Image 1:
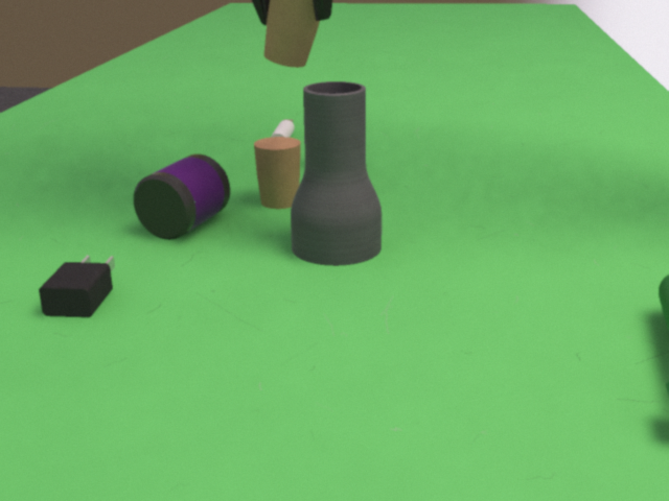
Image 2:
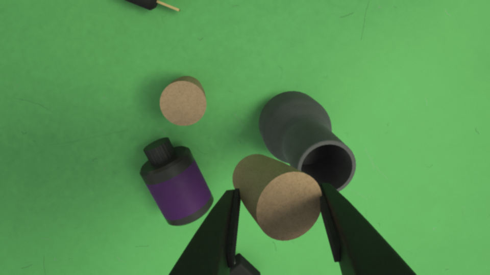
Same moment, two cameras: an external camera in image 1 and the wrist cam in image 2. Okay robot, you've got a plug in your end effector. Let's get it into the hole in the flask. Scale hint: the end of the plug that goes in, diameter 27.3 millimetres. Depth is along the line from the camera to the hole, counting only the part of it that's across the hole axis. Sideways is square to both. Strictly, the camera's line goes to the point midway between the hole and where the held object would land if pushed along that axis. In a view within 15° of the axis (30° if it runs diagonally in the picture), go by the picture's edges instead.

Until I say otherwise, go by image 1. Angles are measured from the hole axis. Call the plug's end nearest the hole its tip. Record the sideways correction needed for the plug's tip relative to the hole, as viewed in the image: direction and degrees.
Right, 14°

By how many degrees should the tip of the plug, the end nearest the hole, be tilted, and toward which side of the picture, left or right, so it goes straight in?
14° to the right

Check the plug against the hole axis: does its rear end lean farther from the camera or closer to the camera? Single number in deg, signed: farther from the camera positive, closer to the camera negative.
-7

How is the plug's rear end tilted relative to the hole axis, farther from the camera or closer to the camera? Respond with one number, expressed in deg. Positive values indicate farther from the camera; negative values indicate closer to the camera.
-7

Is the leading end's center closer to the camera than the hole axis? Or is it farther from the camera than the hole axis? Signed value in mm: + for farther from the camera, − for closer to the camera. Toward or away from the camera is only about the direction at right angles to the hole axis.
31

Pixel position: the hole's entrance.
(334, 87)

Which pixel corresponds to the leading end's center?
(284, 59)

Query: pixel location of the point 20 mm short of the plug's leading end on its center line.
(292, 23)

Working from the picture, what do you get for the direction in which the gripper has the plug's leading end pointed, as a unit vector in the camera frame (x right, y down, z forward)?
[-0.23, 0.86, 0.46]

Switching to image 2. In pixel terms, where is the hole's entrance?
(326, 169)

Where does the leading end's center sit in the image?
(254, 176)

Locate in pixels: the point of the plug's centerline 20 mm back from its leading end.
(270, 190)

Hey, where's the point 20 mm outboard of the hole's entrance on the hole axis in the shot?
(339, 185)

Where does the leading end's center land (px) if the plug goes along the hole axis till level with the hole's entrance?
(252, 169)

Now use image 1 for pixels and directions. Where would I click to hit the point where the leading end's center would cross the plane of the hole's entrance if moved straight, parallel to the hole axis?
(285, 76)

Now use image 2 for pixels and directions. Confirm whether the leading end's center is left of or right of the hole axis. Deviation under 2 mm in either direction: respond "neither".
left
